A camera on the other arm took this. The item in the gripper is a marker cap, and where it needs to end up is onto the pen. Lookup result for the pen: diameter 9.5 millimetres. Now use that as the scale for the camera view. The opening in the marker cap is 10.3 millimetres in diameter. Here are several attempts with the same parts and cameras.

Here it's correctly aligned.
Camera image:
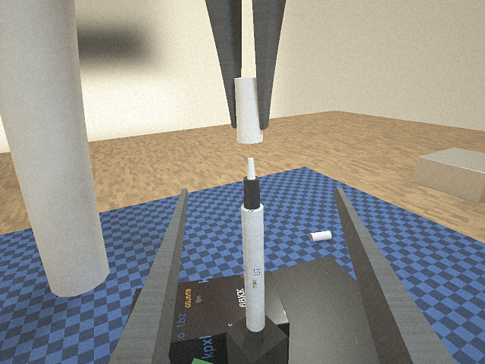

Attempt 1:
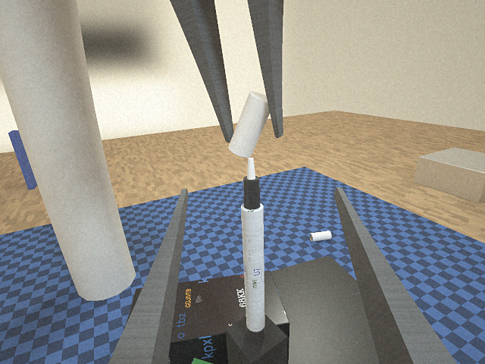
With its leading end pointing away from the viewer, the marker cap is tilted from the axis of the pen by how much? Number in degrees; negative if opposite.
10
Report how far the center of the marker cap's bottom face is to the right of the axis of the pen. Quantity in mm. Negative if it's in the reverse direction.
-6
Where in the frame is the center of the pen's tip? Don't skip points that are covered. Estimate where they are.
(250, 158)
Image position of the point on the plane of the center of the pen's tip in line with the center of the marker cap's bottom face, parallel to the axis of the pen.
(240, 157)

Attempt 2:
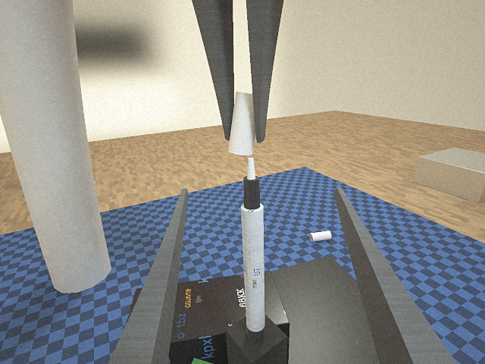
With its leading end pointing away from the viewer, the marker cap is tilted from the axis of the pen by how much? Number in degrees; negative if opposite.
-2
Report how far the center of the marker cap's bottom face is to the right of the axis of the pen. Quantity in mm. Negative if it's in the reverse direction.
-5
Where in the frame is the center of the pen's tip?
(250, 158)
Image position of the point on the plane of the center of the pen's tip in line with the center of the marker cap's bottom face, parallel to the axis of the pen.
(240, 157)

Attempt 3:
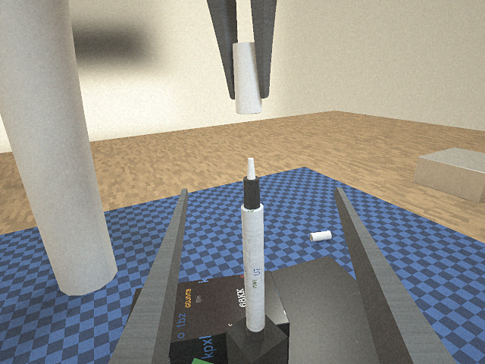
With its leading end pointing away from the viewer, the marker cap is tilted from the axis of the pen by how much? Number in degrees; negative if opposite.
0
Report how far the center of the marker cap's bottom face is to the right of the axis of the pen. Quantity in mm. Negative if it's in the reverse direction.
0
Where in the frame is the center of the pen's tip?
(250, 158)
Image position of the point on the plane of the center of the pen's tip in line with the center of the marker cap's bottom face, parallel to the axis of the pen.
(250, 158)

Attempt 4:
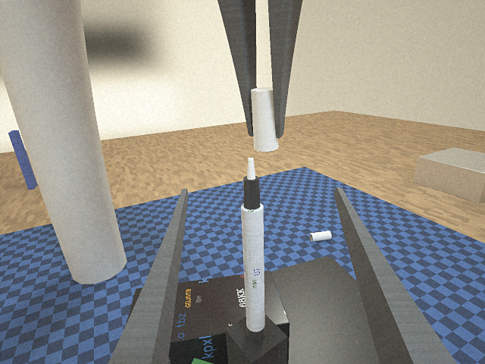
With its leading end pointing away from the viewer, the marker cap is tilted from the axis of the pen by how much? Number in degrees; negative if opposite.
4
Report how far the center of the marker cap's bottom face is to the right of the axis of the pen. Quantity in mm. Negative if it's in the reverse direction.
8
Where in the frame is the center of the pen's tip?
(250, 158)
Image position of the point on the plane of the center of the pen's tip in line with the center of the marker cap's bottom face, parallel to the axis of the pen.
(266, 154)

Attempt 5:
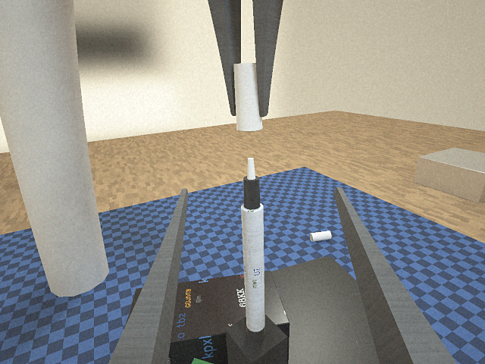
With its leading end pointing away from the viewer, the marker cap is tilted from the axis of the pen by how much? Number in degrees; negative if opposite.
0
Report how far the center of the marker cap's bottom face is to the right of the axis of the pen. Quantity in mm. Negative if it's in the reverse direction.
0
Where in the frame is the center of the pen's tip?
(250, 158)
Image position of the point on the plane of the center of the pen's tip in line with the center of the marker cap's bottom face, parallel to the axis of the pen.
(250, 158)

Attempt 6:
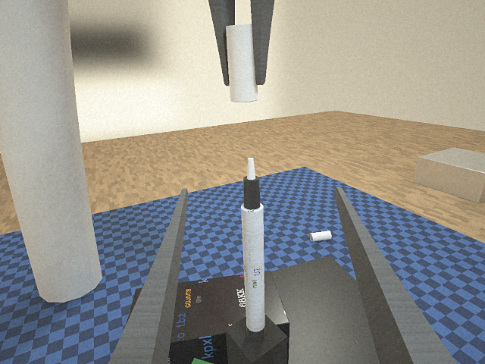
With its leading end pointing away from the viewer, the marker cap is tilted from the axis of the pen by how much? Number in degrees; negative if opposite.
4
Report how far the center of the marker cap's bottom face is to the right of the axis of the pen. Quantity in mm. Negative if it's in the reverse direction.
-2
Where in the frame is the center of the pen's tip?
(250, 158)
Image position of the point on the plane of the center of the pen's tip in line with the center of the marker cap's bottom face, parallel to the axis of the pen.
(246, 160)

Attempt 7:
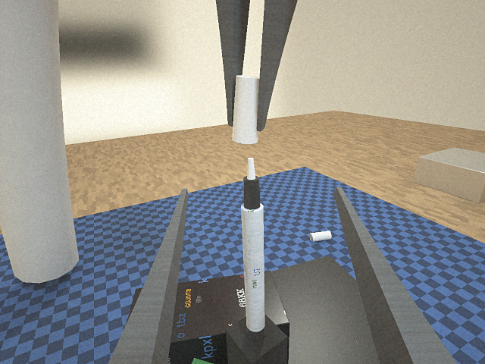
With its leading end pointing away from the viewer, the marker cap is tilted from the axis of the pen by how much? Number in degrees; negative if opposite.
3
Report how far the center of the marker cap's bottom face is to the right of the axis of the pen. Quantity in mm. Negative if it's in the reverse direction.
-3
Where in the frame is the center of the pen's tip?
(250, 158)
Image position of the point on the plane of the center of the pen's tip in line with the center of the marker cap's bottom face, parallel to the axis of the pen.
(245, 159)
